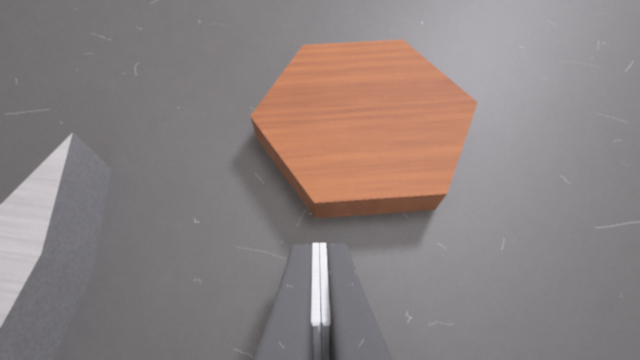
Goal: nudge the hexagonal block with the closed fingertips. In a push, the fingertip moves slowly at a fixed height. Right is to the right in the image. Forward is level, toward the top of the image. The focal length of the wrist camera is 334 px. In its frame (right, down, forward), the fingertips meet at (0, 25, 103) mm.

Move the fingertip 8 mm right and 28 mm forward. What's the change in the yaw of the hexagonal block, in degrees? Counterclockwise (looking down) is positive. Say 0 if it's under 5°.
0

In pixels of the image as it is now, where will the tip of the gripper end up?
(343, 182)

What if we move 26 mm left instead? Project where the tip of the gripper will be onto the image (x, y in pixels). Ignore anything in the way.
(235, 262)
